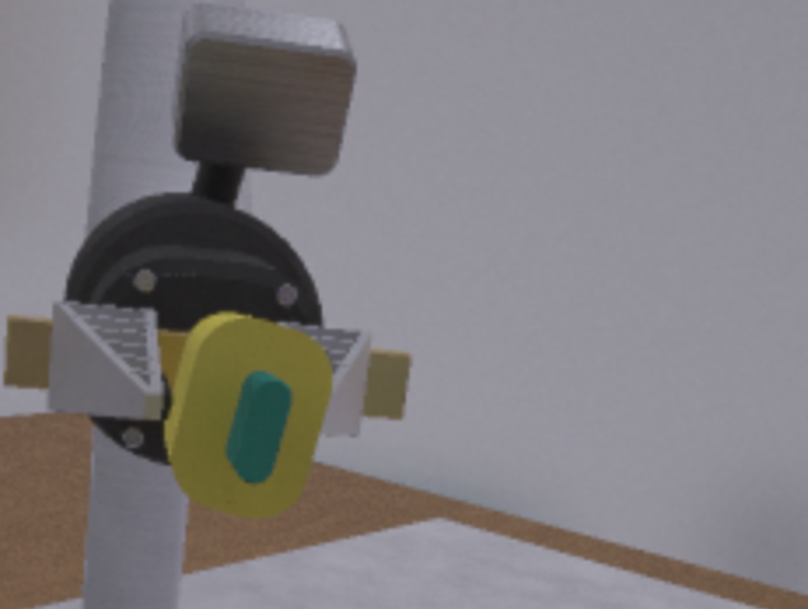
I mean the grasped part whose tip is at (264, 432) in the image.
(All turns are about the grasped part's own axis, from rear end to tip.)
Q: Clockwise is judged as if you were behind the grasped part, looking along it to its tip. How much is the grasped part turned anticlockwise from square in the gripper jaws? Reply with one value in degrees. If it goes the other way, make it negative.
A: 10
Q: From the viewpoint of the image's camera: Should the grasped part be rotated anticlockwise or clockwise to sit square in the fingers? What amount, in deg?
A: anticlockwise, 10°
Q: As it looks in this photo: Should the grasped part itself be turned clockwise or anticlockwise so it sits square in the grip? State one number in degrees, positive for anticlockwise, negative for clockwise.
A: 10
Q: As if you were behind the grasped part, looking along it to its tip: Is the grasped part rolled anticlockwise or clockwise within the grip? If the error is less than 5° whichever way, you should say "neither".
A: anticlockwise
